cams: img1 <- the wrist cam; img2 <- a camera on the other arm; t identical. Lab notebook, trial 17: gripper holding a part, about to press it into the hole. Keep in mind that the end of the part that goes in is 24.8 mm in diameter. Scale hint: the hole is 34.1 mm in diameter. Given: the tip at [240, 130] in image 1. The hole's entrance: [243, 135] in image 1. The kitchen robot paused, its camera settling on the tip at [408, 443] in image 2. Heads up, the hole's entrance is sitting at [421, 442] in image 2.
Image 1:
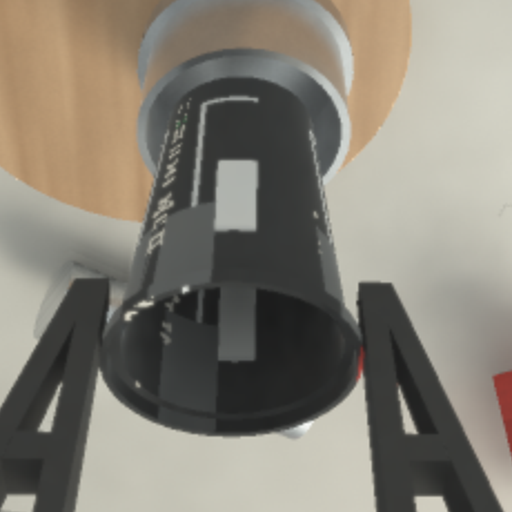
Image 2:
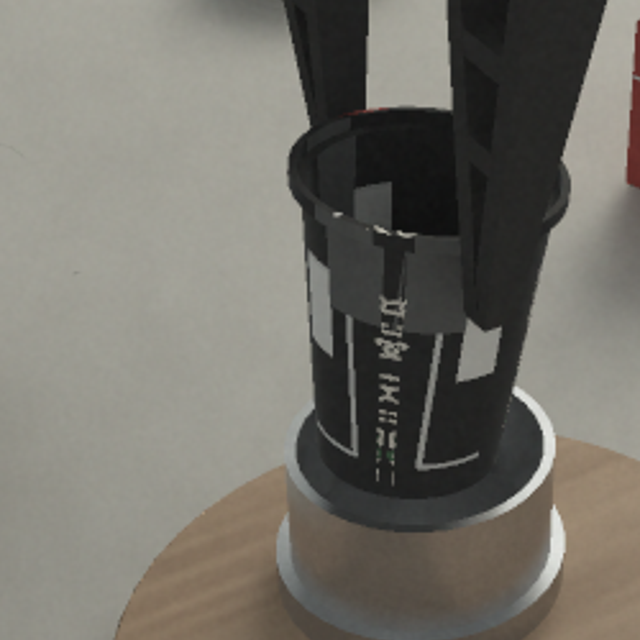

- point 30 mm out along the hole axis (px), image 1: [239, 273]
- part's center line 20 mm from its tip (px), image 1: [237, 225]
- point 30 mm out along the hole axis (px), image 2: [420, 263]
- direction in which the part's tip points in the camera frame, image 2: [-0.17, 0.84, 0.51]
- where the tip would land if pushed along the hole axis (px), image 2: [408, 450]
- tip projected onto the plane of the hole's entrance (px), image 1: [240, 125]
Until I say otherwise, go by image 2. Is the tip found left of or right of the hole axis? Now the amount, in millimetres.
2 mm left
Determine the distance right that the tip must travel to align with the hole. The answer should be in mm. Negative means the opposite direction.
2
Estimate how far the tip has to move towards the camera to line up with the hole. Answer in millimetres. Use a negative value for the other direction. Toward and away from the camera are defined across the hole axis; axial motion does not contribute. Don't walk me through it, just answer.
-2
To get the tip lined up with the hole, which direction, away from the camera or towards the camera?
away
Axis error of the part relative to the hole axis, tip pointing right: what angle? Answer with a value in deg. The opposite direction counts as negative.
-4
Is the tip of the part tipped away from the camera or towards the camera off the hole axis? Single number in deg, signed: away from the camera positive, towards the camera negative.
-2
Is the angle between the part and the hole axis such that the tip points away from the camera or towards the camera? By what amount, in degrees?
2 degrees towards
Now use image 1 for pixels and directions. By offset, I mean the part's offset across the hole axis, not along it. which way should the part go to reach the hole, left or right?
right
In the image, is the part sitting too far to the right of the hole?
No
